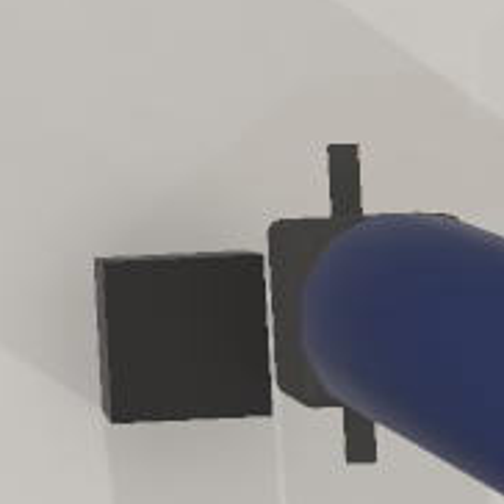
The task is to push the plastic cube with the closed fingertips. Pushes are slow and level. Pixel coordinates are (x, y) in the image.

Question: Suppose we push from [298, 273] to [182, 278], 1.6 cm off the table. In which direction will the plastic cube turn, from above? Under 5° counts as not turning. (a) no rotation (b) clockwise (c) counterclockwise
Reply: c
